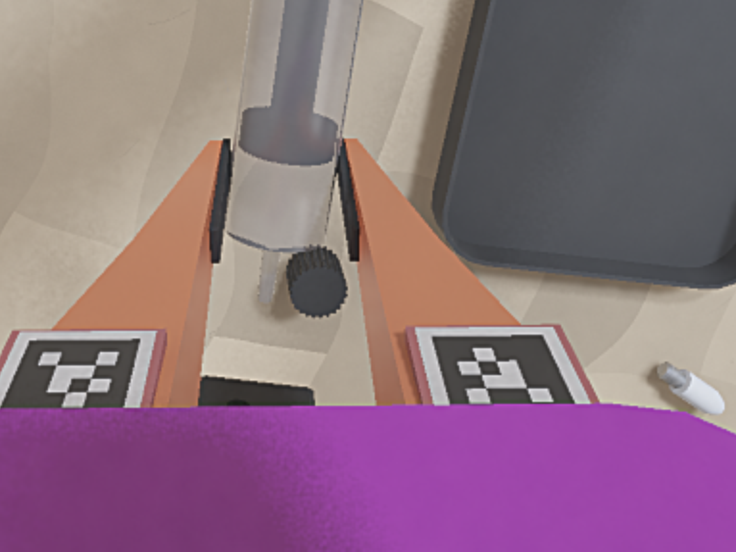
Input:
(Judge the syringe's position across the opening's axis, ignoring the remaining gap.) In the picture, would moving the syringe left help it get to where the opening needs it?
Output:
Yes
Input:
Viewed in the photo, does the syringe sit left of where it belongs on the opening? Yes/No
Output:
No
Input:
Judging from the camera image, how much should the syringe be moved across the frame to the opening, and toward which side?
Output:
2.2 mm toward the left
